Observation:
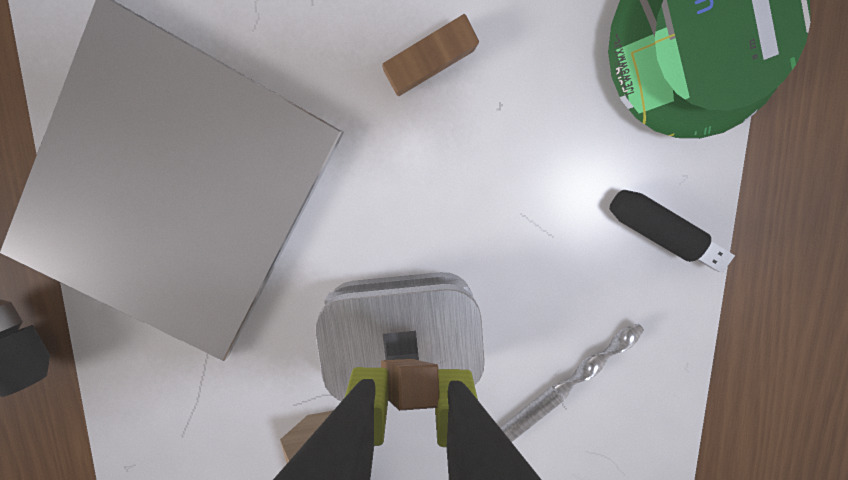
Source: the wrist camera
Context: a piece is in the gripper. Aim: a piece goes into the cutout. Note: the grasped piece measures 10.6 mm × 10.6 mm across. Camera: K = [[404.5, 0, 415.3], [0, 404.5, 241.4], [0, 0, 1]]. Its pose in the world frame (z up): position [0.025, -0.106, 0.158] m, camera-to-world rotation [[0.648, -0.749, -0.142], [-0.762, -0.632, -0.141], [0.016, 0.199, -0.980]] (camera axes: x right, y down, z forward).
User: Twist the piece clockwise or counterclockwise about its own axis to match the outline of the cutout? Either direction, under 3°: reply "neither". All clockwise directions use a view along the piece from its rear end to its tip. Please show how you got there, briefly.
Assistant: Across its tip, its midline runs from (396, 361) to (397, 391)
Matched to the cutout, that would run from (394, 361) to (398, 391)
So it's rolled about 7° clockwise
Answer: Counterclockwise
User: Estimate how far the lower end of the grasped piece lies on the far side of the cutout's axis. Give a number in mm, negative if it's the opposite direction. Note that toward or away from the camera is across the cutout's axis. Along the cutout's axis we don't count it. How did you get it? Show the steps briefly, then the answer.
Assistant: Tip at (396, 376), cutout at (400, 347)
Gap along the axis ≈ 13.4 mm
Pushed straight in, it lands at (397, 356)
Its miss has a component of 9.3 px away from the camera
Scale that way ≈ 2.56 px/mm
Offset = 9.3 / 2.56 = 3.6 mm
Answer: 3.6
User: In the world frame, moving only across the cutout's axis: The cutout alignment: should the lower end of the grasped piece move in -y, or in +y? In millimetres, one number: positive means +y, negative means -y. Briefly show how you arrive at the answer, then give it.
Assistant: Move right ≈ 0.9 mm, along [0.60, -0.80, 0.00]
Move away from the camera ≈ -3.6 mm, along [-0.80, -0.60, 0.00]
y: 0.9 × -0.8 + -3.6 × -0.6 = 1.4 mm
Answer: 1.4
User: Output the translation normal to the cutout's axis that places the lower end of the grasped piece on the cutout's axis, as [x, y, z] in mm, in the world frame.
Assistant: [3.4, 1.5, 0.0]
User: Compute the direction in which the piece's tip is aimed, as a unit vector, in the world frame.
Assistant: [-0.45, -0.11, -0.89]
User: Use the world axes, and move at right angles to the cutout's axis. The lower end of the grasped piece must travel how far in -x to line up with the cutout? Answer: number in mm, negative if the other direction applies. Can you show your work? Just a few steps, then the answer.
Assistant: Move right ≈ 0.9 mm, along [0.60, -0.80, 0.00]
Move away from the camera ≈ -3.6 mm, along [-0.80, -0.60, 0.00]
x: 0.9 × 0.6 + -3.6 × -0.8 = 3.4 mm
Answer: -3.4
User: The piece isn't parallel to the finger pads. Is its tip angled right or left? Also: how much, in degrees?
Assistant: 12° left
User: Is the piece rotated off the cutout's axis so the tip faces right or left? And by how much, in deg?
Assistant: 11° left
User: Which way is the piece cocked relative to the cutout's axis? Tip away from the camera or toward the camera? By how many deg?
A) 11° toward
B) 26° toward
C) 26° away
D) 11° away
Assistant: C
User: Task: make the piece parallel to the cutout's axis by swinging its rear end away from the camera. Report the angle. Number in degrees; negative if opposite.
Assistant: 26
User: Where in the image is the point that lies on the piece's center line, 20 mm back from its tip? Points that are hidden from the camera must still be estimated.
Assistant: (409, 382)
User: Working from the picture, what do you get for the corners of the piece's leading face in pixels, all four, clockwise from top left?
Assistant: (382, 362), (410, 360), (411, 390), (382, 392)
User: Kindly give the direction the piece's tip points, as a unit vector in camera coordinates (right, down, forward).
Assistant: [-0.22, 0.23, 0.95]
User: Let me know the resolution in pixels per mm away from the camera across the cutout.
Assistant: 2.6
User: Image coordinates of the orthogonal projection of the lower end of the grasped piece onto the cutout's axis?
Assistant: (400, 366)
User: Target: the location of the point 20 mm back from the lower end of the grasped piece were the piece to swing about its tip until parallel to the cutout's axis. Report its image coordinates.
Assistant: (394, 413)
